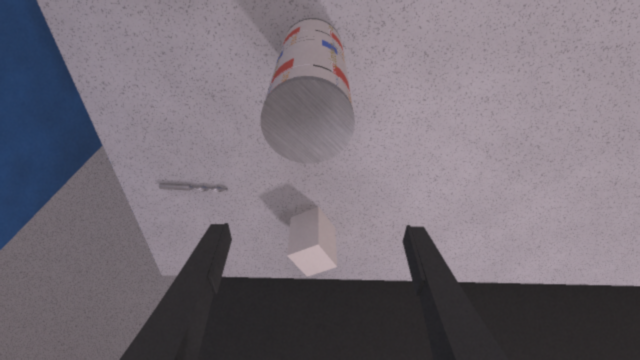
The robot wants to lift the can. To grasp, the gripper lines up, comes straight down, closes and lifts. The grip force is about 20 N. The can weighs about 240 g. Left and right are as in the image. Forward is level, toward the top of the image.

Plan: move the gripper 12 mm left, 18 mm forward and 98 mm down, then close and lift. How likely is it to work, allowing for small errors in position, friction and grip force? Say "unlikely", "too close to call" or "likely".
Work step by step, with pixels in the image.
Open fingertips: [241, 90] and [357, 92]
Their height above the table: 108 mm
Way in: clear.
The fingers overlap it by 26 mm from their tips.
Width at the pads: 52 mm
Once gripped, the pads press on it about 10° from head-on.
Weight: about 240 g
Center of mass: [310, 79], 9 mm horizontally from the middle of where it's gripped
The pads can hold that.
Answer: likely
